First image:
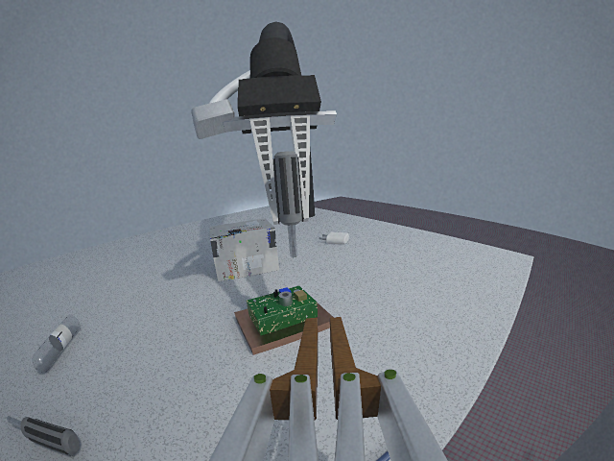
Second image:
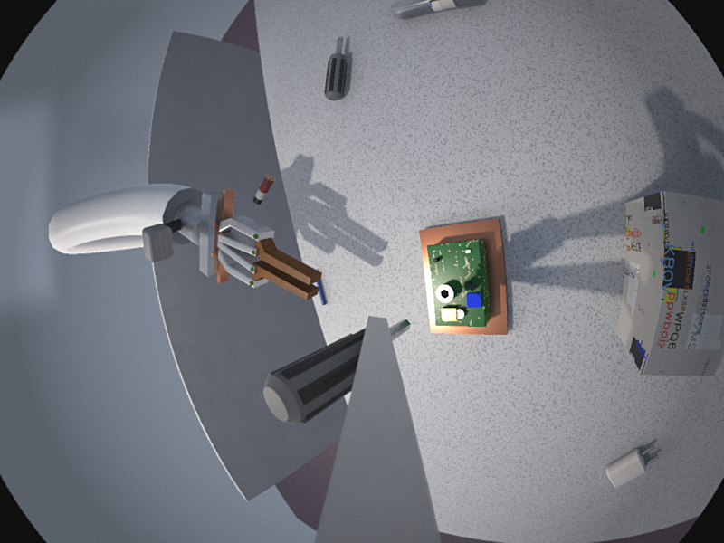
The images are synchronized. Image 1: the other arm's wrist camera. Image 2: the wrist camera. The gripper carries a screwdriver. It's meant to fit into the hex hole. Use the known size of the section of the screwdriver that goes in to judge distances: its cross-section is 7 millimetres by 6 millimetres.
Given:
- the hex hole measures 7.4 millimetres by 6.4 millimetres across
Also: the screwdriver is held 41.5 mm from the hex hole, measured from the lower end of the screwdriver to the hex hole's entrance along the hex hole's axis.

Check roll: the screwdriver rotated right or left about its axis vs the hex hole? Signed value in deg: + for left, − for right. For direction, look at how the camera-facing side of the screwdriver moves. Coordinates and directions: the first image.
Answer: +19

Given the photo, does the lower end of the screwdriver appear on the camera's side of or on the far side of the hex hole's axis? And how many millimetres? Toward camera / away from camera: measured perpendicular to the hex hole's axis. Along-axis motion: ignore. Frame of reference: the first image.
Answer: camera's side, 5.7 mm
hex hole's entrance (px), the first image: [285, 294]
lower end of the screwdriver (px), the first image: [294, 256]
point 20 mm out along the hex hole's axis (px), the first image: [283, 276]
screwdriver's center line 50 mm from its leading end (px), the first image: [289, 200]
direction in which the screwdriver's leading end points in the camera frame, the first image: [0.07, 0.96, 0.26]
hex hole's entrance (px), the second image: [444, 293]
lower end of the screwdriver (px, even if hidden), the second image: [405, 324]
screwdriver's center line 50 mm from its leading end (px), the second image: [351, 359]
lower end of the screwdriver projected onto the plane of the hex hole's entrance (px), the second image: [433, 306]
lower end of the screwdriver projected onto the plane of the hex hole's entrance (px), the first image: [297, 296]
